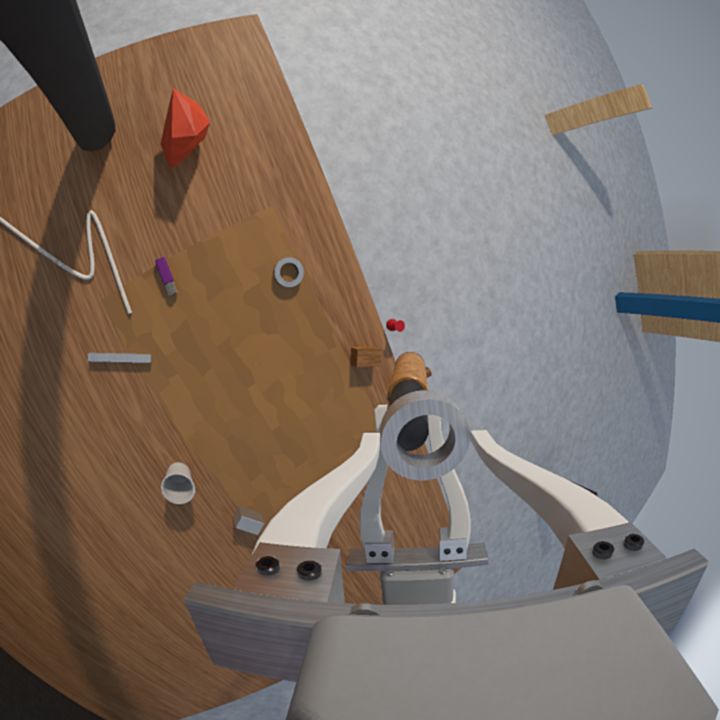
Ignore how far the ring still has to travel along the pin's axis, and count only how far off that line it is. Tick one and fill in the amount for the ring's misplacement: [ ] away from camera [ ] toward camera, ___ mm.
Toward camera, 4.9 mm
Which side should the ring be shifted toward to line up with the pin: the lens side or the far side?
the far side
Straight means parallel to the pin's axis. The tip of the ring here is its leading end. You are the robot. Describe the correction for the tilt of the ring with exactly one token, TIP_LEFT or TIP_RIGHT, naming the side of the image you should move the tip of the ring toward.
TIP_RIGHT
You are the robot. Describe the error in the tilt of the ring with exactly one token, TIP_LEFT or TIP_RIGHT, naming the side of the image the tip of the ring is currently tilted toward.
TIP_LEFT
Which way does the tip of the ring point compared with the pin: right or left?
Left
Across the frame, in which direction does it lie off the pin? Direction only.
right
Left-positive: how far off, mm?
-7.8 mm
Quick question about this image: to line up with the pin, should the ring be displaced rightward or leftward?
It should be displaced leftward.
